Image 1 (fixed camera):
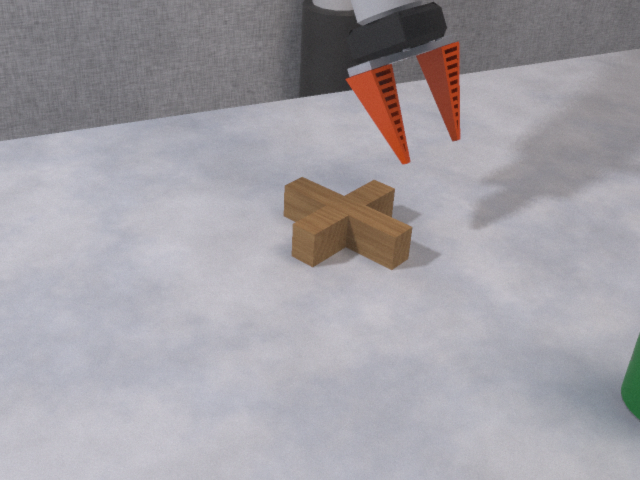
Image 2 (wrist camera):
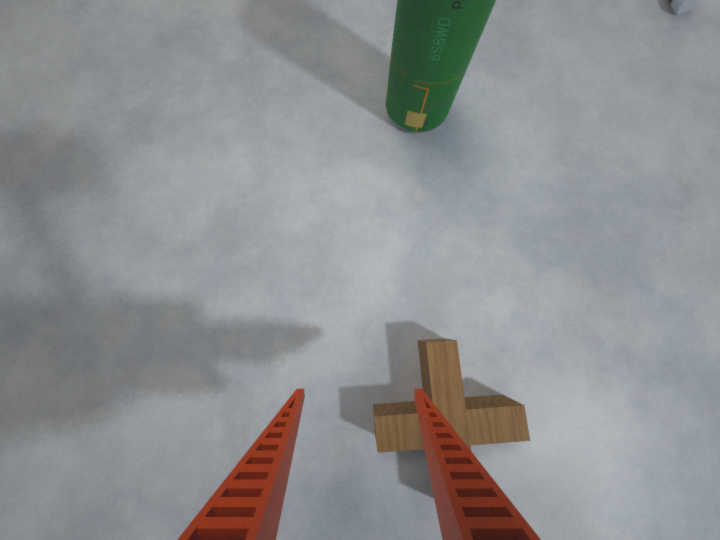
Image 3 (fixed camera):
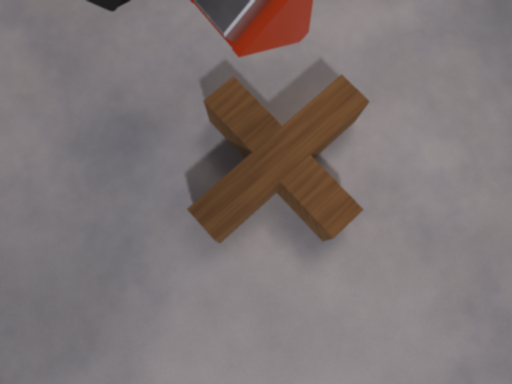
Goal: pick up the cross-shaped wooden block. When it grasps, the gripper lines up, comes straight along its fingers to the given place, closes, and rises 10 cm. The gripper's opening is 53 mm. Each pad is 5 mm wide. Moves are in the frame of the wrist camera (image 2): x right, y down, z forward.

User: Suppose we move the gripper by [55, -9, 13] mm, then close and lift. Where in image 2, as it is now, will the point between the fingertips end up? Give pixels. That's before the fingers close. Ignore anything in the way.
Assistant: [463, 364]

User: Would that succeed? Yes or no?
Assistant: No
